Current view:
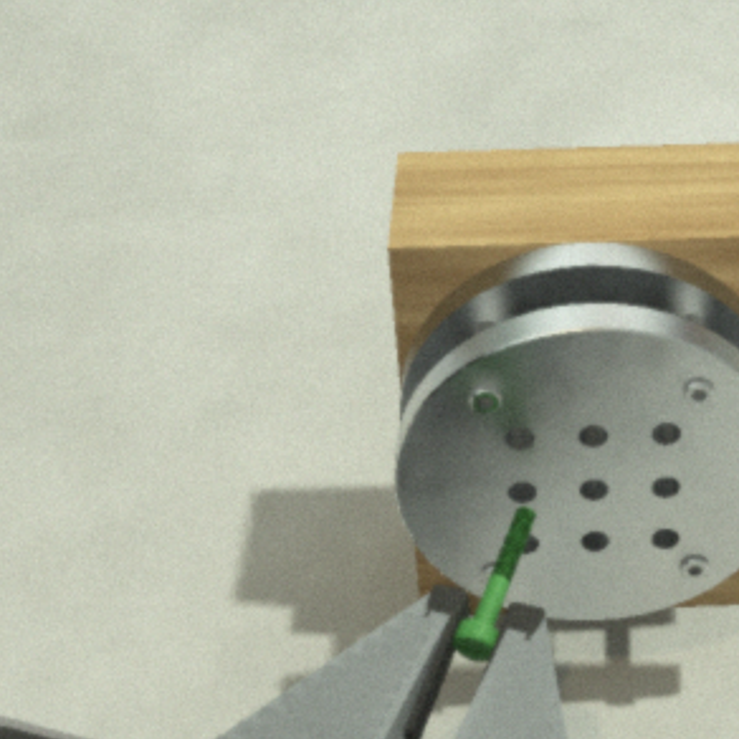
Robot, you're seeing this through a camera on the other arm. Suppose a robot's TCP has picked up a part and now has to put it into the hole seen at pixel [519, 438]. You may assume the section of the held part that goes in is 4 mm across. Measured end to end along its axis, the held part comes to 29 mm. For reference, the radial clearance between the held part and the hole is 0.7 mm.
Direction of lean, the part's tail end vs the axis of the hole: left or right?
left
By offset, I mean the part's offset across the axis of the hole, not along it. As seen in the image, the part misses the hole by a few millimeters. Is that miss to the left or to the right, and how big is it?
To the right, 1.2 mm
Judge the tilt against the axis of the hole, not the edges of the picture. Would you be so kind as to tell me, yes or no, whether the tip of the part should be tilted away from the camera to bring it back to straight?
Yes
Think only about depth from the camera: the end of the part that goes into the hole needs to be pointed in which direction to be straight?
Away from the camera
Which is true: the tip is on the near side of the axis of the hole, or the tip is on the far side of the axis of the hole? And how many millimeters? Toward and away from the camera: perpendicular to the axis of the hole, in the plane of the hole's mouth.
far side, 10.4 mm
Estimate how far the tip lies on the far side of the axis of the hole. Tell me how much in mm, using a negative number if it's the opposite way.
10.4
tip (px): x=526, y=512
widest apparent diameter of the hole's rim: 30 px
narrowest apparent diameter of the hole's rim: 22 px
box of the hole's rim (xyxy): [505, 427, 534, 450]
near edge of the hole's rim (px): x=519, y=427
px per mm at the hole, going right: 5.5
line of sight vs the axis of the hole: 43°
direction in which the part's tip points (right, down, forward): [0.27, -0.60, 0.76]
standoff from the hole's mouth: 8.2 mm
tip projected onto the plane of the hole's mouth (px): x=526, y=480
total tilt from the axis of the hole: 19°
